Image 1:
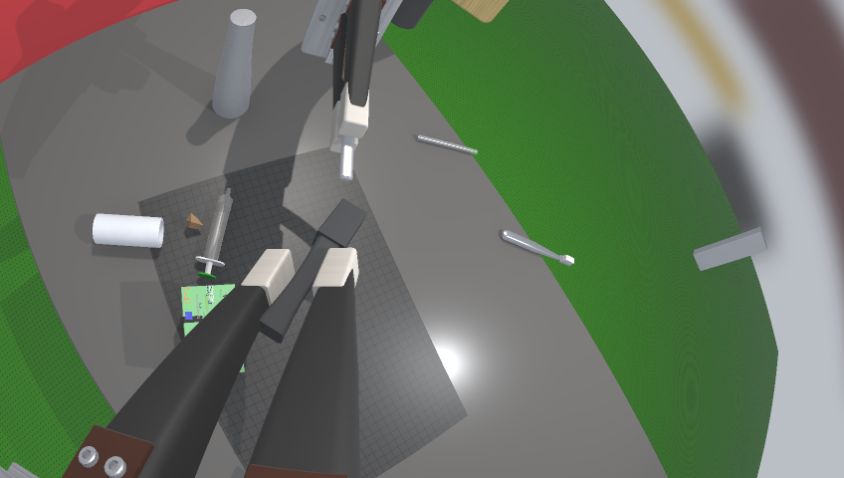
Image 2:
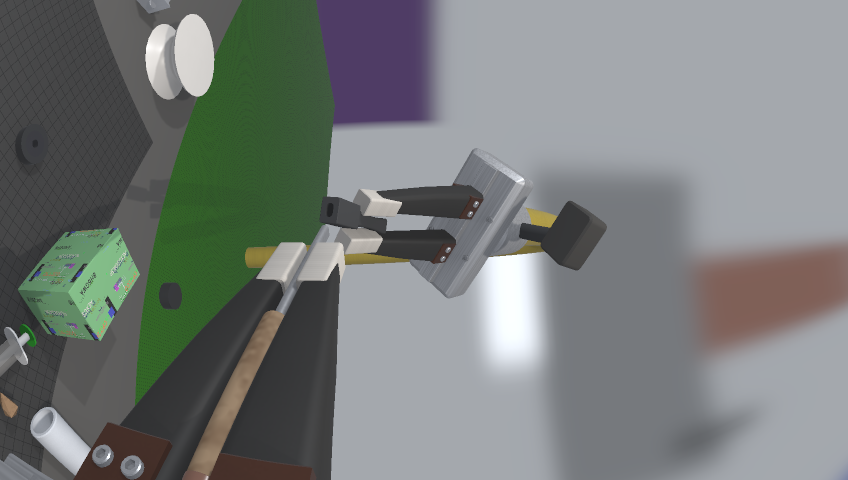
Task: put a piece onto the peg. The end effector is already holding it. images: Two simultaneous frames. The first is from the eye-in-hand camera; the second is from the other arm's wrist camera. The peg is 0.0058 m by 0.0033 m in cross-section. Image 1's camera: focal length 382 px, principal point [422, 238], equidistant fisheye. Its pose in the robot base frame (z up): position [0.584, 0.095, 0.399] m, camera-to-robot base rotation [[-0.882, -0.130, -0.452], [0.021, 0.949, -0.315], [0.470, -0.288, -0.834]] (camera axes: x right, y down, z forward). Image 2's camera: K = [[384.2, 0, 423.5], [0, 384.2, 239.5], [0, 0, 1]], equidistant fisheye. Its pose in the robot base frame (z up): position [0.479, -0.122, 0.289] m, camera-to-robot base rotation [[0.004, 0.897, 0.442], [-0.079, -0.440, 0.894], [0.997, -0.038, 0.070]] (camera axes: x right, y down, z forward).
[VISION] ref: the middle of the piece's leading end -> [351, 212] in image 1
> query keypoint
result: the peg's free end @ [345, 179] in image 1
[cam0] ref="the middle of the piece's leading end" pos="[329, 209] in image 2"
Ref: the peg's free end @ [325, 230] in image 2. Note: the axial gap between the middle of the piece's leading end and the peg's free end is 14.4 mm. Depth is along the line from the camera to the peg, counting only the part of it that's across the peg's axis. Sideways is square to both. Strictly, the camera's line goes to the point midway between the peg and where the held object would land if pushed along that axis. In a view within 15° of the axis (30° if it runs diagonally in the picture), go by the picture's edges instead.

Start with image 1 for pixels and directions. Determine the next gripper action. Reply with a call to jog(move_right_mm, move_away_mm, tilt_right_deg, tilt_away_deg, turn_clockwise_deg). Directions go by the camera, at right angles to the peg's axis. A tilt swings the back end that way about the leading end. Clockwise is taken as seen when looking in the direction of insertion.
jog(-2.9, -2.2, 24, 25, 3)

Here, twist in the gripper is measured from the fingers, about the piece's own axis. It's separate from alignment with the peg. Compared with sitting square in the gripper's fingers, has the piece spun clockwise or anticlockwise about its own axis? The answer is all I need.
clockwise

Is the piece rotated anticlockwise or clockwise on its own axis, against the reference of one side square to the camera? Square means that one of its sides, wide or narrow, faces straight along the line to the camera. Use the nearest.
anticlockwise
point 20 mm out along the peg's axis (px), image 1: [344, 222]
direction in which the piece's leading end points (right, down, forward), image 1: [0.28, -0.61, 0.74]
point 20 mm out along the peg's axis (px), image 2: [335, 212]
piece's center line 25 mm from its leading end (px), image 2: [353, 217]
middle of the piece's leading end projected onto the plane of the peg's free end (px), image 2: [321, 223]
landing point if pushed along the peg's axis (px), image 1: [352, 182]
